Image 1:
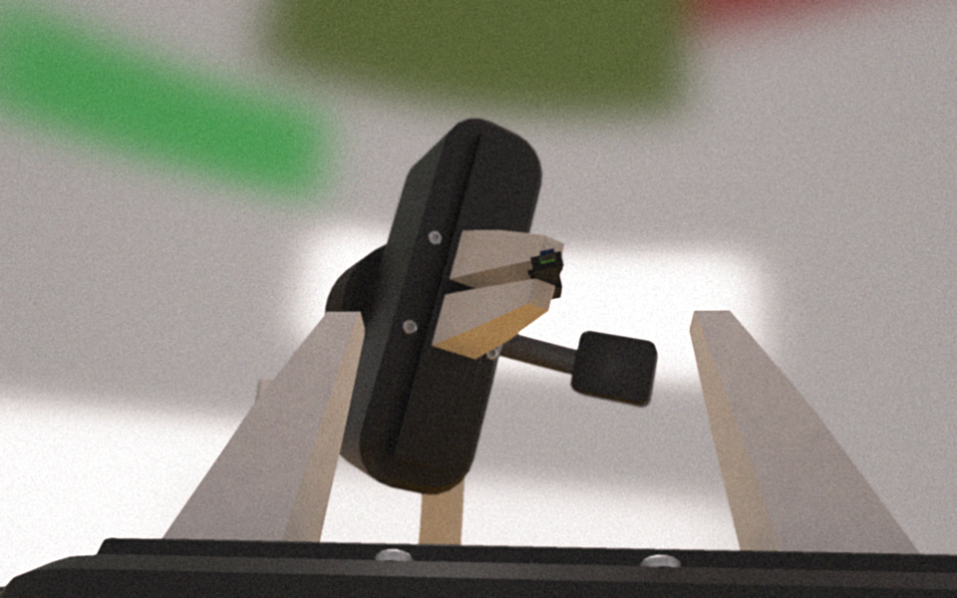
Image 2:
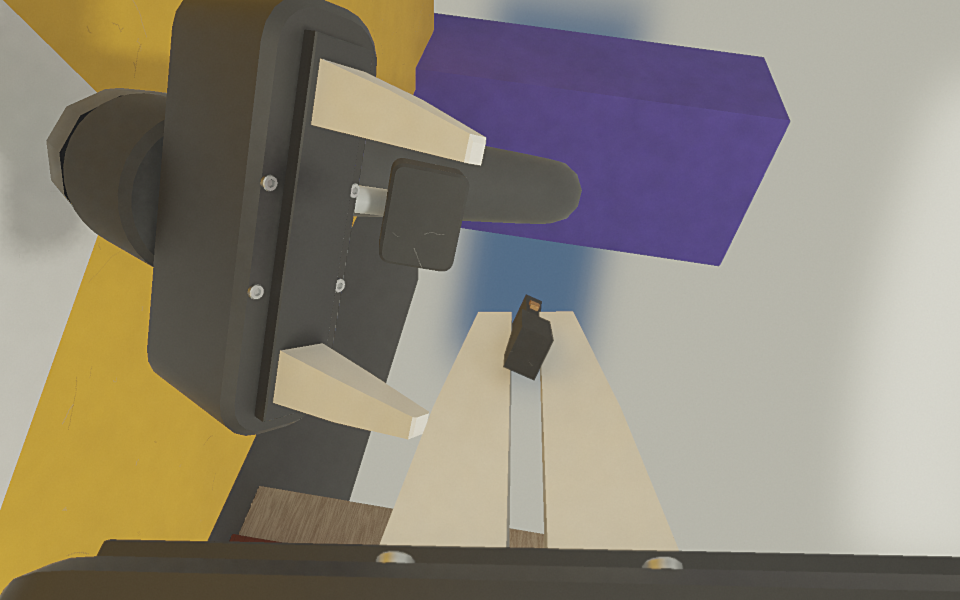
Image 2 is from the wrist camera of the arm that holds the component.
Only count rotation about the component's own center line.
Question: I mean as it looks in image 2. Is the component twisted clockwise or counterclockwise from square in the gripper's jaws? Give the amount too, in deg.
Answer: 25 degrees clockwise
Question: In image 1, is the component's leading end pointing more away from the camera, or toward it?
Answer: Toward
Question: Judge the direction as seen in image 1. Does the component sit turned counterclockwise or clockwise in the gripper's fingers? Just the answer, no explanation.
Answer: Counterclockwise
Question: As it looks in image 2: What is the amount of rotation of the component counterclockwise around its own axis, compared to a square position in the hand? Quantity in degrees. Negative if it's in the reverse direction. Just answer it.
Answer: -25
